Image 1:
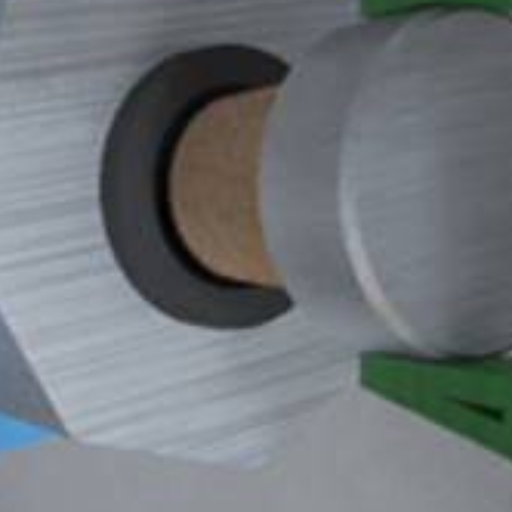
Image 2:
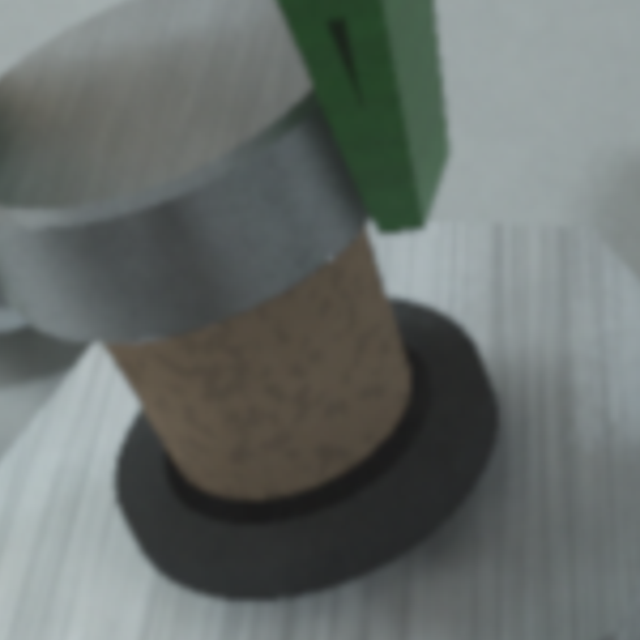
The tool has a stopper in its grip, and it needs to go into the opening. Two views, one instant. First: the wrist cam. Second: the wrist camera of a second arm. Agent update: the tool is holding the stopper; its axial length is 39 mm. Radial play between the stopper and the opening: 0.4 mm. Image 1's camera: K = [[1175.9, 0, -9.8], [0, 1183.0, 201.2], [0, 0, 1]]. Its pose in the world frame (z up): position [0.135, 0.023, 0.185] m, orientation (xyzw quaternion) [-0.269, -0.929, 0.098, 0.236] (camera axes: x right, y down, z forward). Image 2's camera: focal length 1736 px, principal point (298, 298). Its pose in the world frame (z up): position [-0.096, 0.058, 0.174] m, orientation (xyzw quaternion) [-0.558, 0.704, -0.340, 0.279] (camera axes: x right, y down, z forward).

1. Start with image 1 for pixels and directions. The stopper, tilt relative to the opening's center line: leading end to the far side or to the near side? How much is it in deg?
0°
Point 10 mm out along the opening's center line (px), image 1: (287, 186)
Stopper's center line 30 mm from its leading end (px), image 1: (417, 184)
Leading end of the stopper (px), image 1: (245, 187)
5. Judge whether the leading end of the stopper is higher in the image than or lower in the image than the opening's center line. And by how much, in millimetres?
0.0 mm
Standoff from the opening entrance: 1.6 mm
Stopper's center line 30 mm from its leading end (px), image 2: (180, 163)
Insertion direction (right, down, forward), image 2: [0.32, 0.77, 0.56]
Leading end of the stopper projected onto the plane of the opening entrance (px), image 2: (296, 421)
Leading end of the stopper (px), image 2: (290, 409)
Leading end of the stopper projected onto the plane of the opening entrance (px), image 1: (237, 187)
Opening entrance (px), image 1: (237, 187)
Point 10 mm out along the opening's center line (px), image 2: (262, 345)
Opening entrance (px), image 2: (296, 421)
